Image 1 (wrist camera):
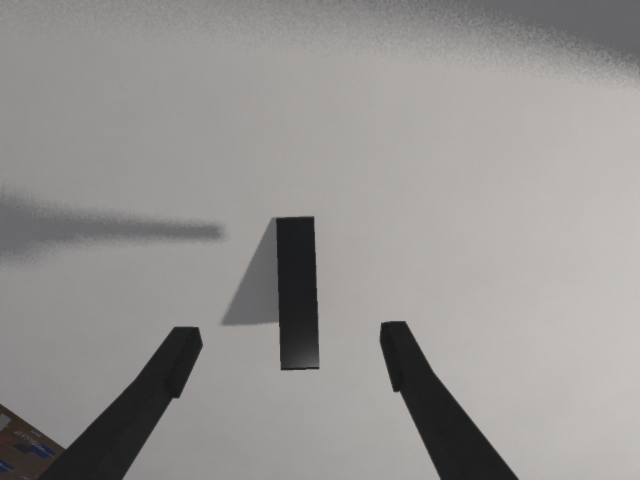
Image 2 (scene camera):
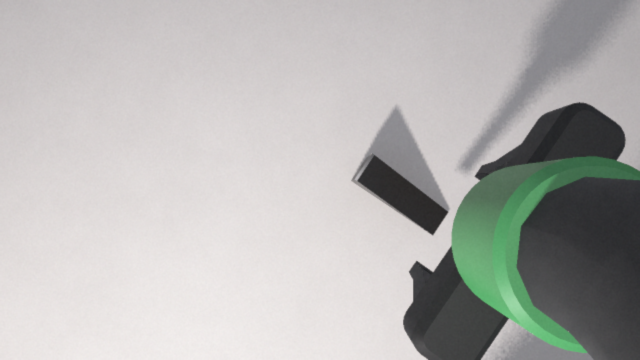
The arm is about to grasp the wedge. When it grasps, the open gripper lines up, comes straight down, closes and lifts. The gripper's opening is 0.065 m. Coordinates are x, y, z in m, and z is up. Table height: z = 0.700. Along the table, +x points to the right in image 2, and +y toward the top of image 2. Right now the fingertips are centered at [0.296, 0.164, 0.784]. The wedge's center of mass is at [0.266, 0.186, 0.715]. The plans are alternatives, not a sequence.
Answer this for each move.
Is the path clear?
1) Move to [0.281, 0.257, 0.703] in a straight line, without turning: No.
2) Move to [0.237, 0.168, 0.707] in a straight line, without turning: No.
